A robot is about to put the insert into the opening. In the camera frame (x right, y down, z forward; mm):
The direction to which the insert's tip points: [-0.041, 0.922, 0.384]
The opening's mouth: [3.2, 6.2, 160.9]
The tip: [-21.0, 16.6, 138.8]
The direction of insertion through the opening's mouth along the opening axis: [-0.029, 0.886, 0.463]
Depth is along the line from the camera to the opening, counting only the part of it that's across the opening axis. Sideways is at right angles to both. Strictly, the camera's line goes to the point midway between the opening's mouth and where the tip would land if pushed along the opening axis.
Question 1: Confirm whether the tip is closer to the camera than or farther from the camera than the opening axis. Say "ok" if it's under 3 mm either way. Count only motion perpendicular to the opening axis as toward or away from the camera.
Closer
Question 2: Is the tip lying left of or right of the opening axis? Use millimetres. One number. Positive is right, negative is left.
-25
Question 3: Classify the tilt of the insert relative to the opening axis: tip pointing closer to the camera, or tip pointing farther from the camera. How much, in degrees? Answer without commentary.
Closer, 4.9°
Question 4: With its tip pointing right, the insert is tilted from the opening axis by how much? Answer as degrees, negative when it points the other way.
-1.0
